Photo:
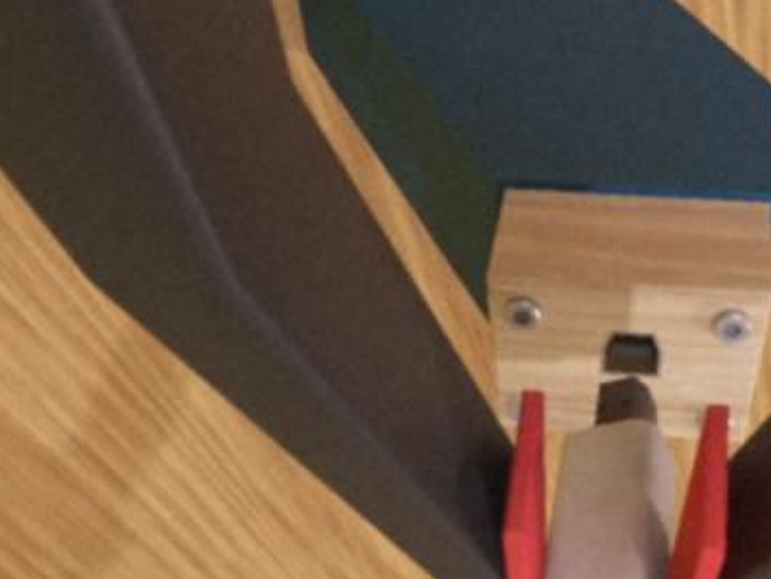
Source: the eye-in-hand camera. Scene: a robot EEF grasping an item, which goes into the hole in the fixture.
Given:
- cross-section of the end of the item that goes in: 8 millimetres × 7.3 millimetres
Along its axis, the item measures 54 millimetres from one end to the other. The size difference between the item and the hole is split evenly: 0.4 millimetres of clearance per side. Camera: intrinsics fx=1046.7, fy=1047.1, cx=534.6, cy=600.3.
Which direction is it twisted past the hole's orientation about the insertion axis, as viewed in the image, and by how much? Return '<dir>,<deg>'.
counterclockwise,21
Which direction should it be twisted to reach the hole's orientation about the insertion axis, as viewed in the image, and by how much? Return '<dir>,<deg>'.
clockwise,21
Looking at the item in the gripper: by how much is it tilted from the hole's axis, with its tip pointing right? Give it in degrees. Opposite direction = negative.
1
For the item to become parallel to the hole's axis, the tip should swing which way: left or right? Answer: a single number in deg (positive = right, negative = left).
-1
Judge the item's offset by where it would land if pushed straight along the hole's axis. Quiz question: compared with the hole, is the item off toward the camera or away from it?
Toward it
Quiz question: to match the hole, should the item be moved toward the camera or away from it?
Away from it
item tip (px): [625, 396]
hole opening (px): [631, 354]
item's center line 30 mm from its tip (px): [609, 553]
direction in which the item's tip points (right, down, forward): [0.12, -0.80, 0.58]
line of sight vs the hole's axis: 41°
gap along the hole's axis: 15.8 mm
